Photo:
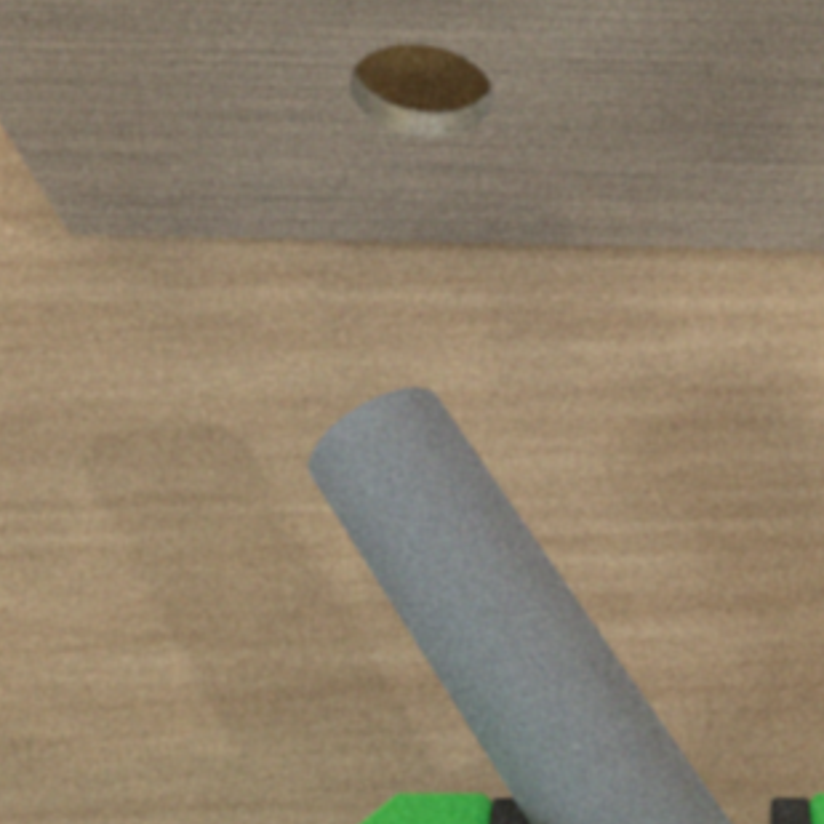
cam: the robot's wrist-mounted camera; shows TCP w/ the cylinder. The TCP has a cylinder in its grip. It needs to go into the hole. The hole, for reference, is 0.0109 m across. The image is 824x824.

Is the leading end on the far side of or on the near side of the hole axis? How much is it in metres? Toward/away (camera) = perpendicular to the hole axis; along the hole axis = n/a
Far side, 0.0023 m
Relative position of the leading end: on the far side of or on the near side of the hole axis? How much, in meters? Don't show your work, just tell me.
Far side, 0.0023 m
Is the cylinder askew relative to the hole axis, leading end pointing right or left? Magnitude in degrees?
Left, 33°
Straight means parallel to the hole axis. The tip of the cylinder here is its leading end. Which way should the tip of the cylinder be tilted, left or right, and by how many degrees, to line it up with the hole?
Right, 33 degrees
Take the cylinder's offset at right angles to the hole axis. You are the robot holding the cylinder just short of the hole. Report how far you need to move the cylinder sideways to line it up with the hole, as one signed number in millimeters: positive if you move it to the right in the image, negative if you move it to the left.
+1.2 mm
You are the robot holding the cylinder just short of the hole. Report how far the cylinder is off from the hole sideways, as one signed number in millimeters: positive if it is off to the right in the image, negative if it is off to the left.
-1.2 mm
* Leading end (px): (375, 436)
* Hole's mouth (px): (422, 92)
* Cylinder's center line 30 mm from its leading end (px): (617, 804)
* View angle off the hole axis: 52°
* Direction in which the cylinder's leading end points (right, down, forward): [-0.56, -0.76, 0.33]
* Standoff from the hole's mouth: 0.0278 m
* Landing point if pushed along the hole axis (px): (405, 109)
